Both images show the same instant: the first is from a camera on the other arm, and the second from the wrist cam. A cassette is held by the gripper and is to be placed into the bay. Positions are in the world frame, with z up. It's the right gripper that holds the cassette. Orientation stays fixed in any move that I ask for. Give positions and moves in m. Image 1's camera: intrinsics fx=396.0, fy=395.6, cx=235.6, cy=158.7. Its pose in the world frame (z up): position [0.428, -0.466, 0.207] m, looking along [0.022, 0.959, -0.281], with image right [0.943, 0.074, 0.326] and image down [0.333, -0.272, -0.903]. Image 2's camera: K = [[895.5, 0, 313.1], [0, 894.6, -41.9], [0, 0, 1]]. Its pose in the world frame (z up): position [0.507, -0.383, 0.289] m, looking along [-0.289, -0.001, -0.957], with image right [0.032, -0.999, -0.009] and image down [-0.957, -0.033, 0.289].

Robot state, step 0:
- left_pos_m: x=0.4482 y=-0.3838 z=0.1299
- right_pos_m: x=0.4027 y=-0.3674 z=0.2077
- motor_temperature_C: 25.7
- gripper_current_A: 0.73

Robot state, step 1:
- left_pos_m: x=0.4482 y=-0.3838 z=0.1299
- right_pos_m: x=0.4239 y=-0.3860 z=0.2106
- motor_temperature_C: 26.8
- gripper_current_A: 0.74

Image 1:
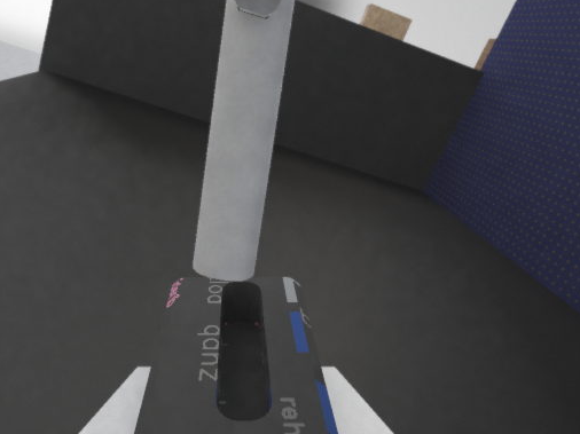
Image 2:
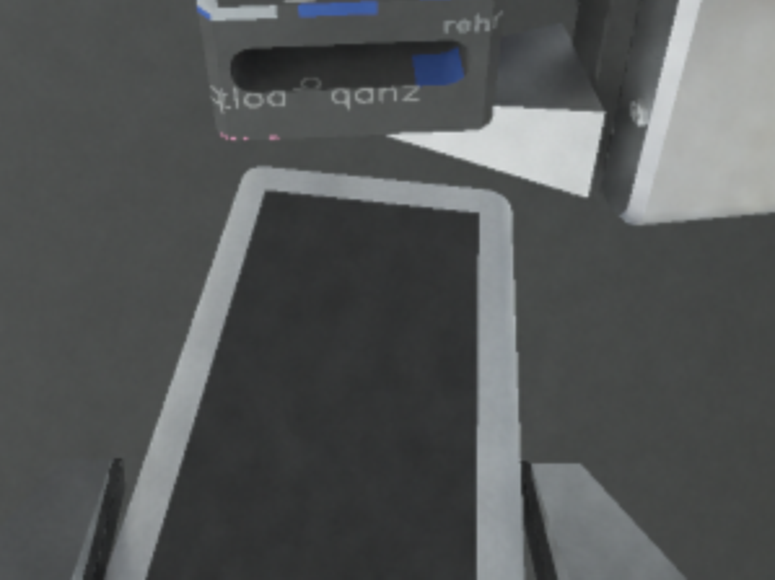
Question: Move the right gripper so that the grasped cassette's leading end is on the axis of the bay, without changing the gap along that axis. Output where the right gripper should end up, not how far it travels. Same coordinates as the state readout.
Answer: x=0.4269 y=-0.3835 z=0.2117
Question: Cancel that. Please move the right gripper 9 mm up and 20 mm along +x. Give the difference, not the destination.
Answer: x=0.0200 y=0.0000 z=0.0090
